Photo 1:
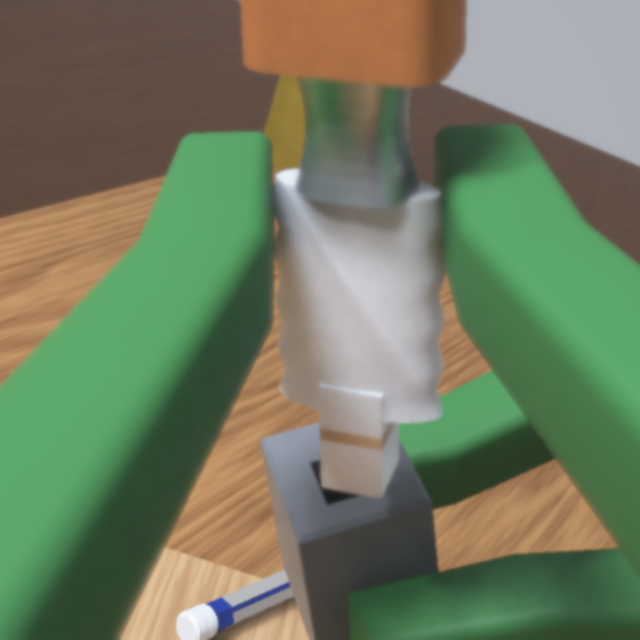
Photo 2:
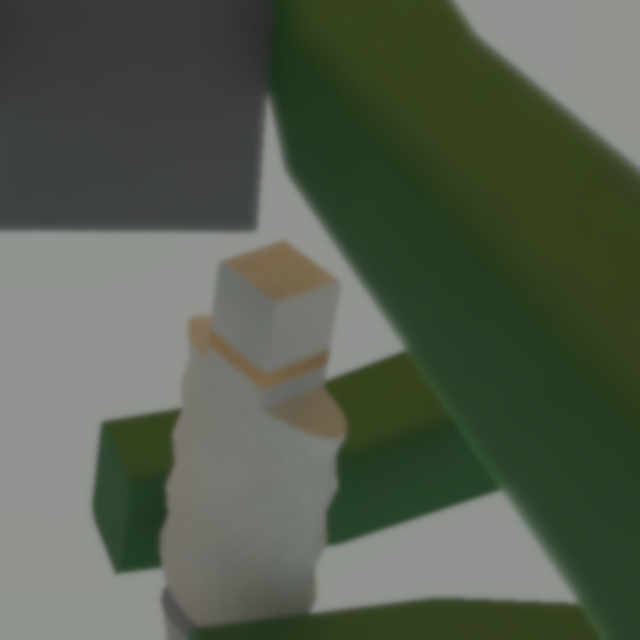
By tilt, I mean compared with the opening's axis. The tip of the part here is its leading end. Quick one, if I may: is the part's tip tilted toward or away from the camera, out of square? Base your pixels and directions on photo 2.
Away
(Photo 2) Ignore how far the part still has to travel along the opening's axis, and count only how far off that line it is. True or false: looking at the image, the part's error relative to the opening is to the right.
True
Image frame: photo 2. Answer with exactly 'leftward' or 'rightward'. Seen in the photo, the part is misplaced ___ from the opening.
rightward
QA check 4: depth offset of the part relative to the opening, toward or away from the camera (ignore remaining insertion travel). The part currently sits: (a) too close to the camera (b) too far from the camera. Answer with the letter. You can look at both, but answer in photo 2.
b
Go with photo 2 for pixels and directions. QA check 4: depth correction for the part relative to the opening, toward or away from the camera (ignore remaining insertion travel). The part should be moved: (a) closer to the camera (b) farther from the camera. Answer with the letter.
a
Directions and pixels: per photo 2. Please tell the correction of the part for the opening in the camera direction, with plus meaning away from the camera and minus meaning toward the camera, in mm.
-2 mm
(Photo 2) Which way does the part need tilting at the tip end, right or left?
Left
